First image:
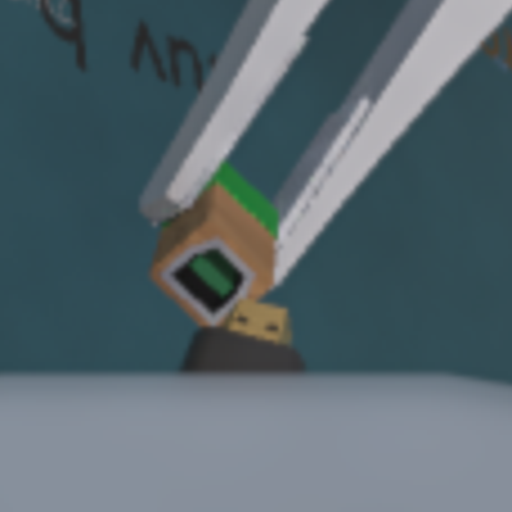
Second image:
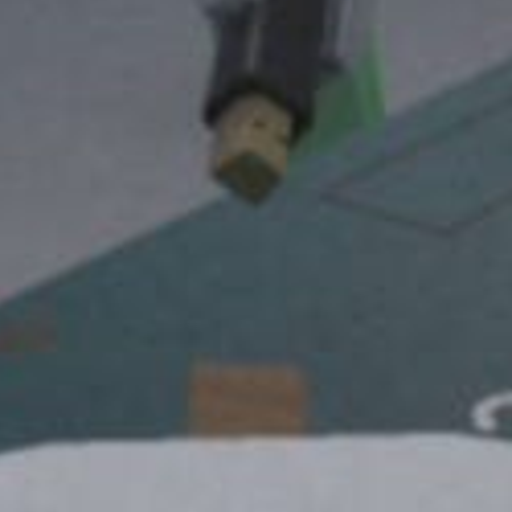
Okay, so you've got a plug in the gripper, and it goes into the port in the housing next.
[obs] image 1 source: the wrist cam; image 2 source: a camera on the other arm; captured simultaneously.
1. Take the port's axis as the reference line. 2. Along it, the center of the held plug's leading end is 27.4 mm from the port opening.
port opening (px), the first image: (211, 278)
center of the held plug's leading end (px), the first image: (257, 330)
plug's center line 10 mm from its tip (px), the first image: (245, 369)
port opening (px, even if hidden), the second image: (242, 399)
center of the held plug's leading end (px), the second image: (247, 176)
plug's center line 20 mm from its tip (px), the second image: (262, 86)
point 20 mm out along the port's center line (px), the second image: (245, 277)
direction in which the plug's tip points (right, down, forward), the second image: [-0.15, 0.60, -0.79]
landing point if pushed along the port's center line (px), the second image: (243, 338)
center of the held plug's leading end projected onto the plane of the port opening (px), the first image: (267, 233)

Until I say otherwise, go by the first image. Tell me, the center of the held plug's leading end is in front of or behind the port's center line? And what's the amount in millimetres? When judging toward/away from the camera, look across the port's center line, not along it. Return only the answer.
7.8 mm in front

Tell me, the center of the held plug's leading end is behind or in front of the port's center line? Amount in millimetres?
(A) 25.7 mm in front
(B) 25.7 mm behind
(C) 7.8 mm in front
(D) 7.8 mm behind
C

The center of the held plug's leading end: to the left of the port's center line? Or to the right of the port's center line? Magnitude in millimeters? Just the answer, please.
6.6 mm right

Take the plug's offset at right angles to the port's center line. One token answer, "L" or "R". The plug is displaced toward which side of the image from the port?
R

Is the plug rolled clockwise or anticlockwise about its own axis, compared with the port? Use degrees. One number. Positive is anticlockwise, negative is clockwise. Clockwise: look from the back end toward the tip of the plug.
34

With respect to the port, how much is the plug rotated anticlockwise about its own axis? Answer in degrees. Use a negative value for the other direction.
34

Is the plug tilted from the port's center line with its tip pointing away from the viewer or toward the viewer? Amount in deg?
1 degree away

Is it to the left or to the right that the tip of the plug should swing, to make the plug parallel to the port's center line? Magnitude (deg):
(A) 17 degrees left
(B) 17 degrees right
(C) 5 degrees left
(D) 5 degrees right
C
